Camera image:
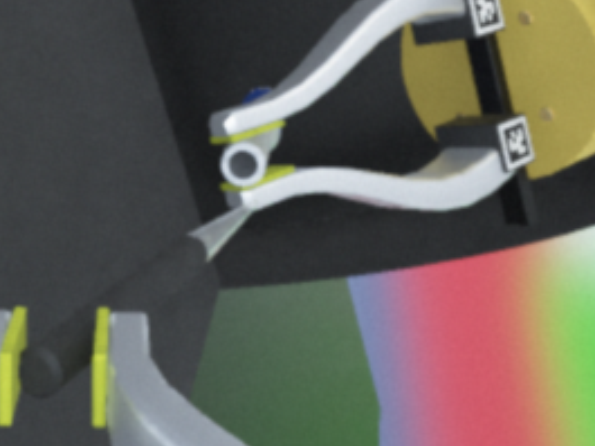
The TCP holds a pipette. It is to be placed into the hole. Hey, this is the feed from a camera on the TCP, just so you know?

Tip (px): (256, 202)
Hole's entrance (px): (243, 164)
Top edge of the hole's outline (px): (243, 150)
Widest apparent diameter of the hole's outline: 31 px
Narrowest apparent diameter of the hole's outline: 29 px
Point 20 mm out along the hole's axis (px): (237, 179)
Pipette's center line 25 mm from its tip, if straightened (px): (250, 225)
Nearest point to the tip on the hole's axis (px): (242, 166)
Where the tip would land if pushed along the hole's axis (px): (256, 200)

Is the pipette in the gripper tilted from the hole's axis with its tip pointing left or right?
Right

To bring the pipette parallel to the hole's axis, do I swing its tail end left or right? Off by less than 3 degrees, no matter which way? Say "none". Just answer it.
Right

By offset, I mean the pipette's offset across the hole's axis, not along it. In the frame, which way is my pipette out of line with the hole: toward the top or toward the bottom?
bottom

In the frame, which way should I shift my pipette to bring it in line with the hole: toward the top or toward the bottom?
top
